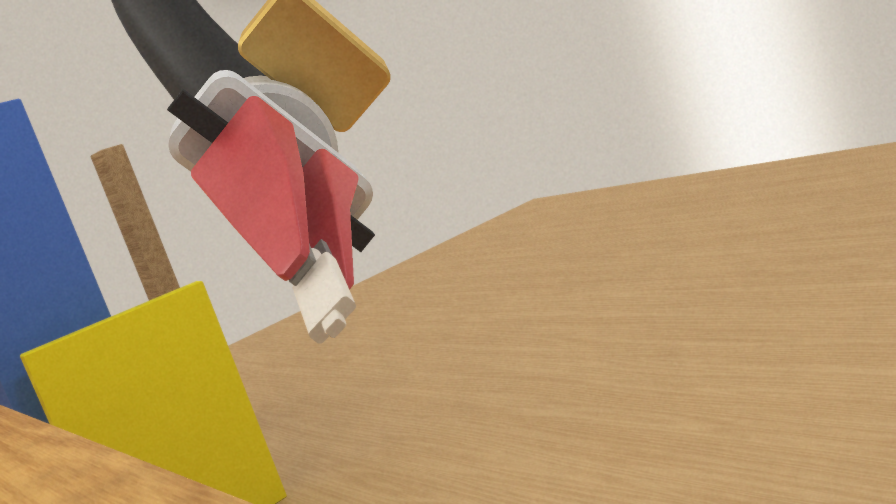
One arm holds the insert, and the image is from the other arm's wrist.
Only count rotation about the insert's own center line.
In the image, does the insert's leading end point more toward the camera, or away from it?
toward
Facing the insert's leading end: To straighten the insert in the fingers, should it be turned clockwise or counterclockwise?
counterclockwise
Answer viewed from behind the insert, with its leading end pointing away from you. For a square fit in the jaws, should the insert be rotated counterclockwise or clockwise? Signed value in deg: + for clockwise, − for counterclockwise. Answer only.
5
